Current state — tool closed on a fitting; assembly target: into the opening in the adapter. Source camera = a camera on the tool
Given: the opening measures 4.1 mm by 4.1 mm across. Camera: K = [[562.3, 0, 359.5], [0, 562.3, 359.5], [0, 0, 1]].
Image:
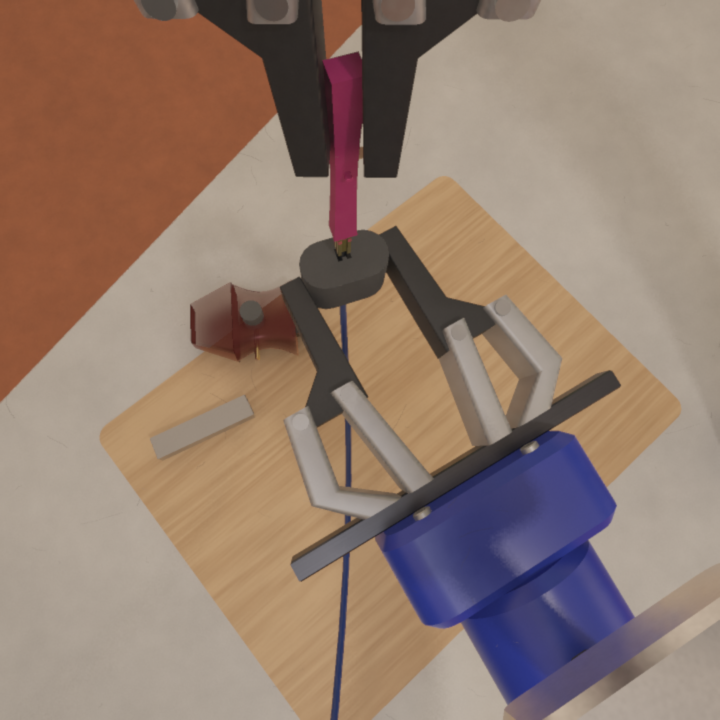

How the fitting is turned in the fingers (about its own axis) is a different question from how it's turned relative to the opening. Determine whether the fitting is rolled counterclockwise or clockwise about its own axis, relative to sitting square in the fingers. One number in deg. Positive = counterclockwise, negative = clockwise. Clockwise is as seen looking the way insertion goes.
20
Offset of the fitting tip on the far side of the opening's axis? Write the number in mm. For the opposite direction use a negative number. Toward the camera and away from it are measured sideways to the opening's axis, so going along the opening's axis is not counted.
0
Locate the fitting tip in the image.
(342, 249)
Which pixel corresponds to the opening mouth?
(342, 253)
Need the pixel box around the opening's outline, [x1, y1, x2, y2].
[334, 245, 351, 261]
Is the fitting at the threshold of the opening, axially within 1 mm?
no
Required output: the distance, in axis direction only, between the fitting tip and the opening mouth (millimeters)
3
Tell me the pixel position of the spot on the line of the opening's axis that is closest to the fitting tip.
(342, 249)
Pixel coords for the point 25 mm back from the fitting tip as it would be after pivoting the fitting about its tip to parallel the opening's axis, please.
(343, 202)
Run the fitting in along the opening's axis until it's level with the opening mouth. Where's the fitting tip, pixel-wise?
(342, 253)
